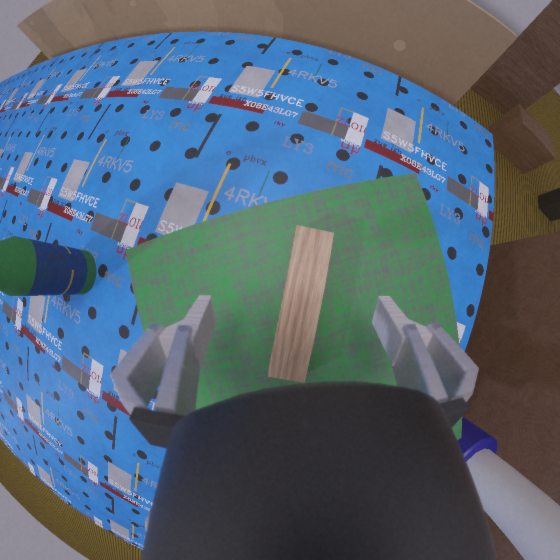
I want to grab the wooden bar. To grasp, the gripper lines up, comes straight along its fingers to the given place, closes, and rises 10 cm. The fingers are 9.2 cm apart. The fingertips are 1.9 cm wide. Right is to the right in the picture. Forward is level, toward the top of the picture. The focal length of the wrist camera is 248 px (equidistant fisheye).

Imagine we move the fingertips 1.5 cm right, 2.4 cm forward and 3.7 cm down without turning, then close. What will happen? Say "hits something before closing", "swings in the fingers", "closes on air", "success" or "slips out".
closes on air
